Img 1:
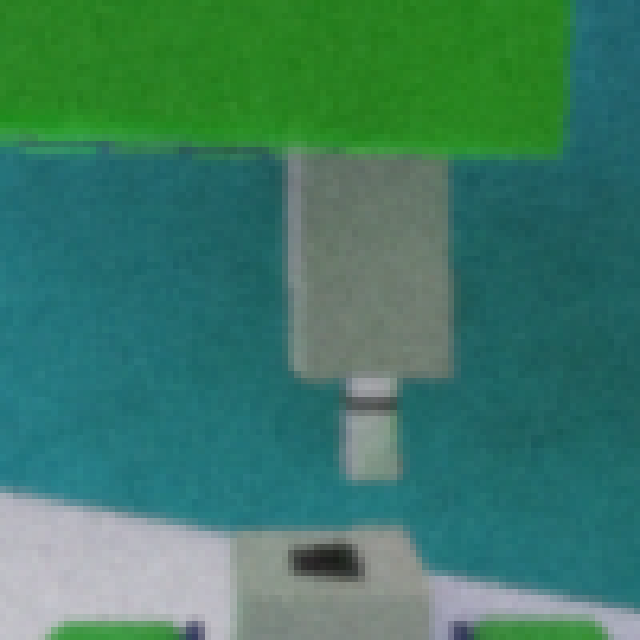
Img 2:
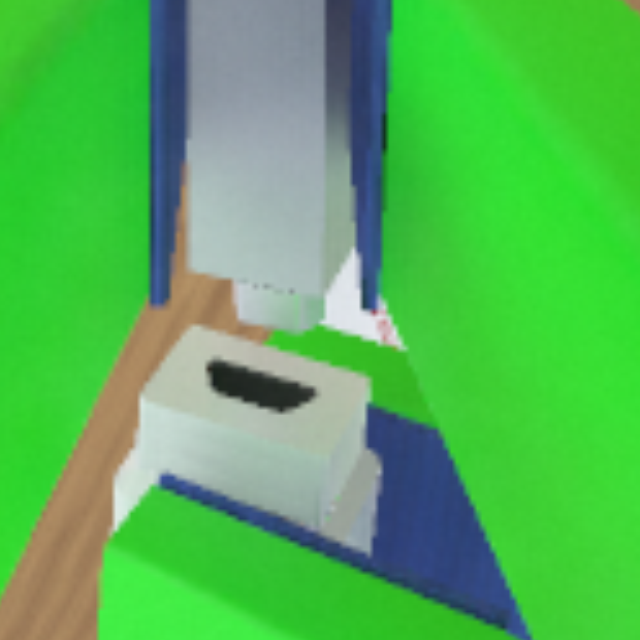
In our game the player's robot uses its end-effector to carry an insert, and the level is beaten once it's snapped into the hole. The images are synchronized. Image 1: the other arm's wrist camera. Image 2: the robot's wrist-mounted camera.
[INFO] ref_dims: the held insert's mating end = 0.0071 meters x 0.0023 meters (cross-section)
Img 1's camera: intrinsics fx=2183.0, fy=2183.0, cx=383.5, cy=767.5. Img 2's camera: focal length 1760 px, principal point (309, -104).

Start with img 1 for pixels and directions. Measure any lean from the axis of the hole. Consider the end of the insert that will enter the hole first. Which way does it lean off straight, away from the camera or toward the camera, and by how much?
Toward the camera, 4.5°
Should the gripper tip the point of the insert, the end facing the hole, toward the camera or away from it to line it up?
Away from it
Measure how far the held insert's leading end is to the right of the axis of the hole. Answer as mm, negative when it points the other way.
2.2
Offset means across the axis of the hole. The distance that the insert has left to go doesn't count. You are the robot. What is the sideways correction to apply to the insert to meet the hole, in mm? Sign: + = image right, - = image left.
-2.2 mm
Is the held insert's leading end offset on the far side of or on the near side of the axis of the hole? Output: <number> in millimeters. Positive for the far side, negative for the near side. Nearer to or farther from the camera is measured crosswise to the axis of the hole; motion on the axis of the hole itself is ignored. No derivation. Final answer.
0.1
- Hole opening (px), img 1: (325, 561)
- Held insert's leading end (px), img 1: (368, 473)
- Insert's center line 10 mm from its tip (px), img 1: (366, 268)
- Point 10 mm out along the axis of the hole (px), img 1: (323, 362)
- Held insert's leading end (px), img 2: (273, 319)
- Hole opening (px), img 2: (256, 387)
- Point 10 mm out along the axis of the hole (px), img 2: (266, 270)
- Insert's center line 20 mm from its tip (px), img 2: (272, 67)
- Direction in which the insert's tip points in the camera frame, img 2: [0.00, 0.93, 0.36]
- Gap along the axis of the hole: 4.5 mm
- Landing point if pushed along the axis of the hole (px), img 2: (269, 370)
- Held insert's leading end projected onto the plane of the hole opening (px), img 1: (369, 560)
